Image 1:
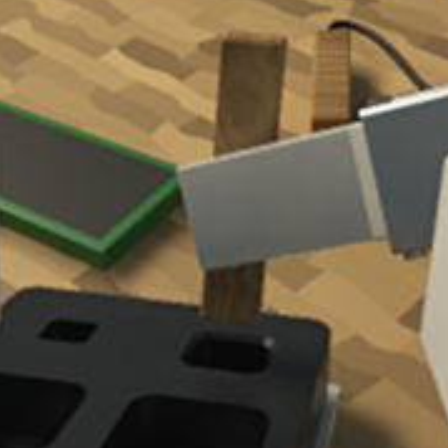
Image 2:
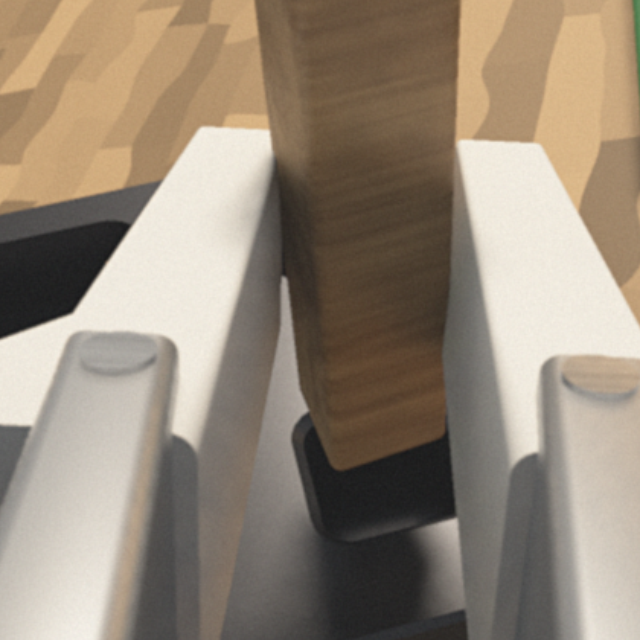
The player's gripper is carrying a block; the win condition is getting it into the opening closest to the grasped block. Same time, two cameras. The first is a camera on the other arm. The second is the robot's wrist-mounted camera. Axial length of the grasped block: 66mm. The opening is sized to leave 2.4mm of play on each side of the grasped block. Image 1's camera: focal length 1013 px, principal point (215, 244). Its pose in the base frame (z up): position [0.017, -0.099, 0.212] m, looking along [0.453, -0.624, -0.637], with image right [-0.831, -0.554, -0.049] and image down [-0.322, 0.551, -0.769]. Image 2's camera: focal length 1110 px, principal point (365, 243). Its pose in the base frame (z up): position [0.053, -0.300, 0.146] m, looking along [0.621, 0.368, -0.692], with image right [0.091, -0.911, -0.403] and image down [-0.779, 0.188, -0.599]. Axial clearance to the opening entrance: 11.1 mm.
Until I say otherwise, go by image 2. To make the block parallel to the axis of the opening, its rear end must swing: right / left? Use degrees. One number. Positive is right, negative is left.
-2

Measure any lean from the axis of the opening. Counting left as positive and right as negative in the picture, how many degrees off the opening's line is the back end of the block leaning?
-2°

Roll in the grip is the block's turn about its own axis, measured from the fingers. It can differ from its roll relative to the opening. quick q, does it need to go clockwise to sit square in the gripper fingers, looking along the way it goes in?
yes

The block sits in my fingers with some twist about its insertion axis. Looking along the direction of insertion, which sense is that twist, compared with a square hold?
Counterclockwise

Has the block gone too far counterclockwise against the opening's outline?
Yes

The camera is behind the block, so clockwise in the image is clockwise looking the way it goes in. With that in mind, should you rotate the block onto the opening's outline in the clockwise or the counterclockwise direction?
Rotate it in the clockwise direction.

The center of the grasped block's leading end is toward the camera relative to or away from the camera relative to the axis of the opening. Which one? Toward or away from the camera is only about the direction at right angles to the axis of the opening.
Toward

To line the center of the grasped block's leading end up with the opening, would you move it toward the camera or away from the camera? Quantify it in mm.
Away, 0.7 mm

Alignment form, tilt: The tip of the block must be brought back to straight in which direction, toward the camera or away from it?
The tip must be brought back 2° toward the camera.

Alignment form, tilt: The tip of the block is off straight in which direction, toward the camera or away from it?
The tip is off straight by 2° away from the camera.

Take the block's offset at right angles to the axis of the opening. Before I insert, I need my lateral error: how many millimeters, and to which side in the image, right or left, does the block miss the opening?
1.0 mm, left
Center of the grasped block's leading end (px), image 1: (231, 312)
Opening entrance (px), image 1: (228, 351)
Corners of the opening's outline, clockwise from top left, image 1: (200, 331), (273, 340), (259, 373), (182, 363)
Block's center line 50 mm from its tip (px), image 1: (249, 108)
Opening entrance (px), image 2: (383, 459)
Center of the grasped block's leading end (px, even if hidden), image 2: (370, 411)
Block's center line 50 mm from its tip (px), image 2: (356, 78)
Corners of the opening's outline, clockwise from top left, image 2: (296, 420), (433, 386), (477, 502), (327, 541)
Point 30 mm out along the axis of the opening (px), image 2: (367, 299)
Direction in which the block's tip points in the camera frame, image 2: [0.03, 0.70, 0.71]
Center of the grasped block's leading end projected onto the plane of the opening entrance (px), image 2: (376, 465)
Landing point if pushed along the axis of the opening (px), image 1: (230, 353)

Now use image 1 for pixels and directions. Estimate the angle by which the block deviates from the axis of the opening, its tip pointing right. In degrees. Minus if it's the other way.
-3

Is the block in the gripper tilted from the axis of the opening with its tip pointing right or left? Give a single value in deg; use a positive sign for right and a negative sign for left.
-3
